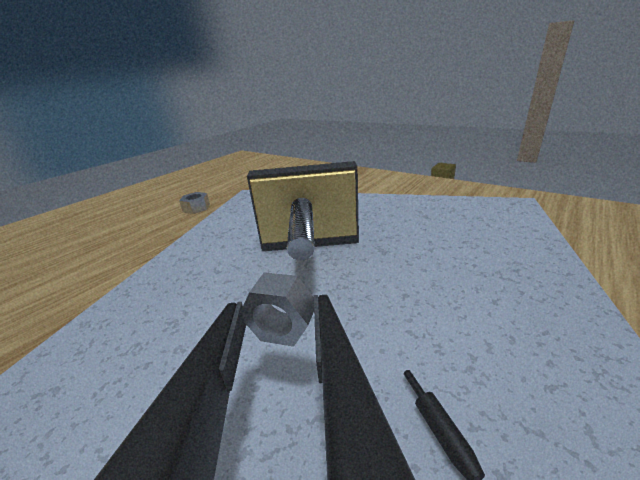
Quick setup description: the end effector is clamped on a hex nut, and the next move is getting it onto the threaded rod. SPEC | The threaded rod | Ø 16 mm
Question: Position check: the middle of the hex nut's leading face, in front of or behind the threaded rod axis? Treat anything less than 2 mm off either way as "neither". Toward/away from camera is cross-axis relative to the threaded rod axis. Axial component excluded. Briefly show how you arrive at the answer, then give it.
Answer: Leading end at (284, 298), threaded rod at (300, 249)
Gap along the axis ≈ 46.4 mm
Pushed straight on, it lands at (289, 243)
Its miss has a component of 5.4 px toward the viewer
Scale that way ≈ 1.54 px/mm
Offset = 5.4 / 1.54 = 3.5 mm
So: in front

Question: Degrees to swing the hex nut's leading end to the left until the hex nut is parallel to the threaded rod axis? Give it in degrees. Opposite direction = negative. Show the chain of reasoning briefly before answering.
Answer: Leading end at (284, 298)
10 mm back along its center line: (275, 314)
If it were straight, that would be at (283, 314)
The difference has a component of 7.6 px to the left
At about 2.52 px/mm, that's 7.6 / 2.52 = 3.0 mm
Its tail end leans asin(3.0 / 10) = 17° that way, so its leading end points to the right
So: 17
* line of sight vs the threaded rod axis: 31°
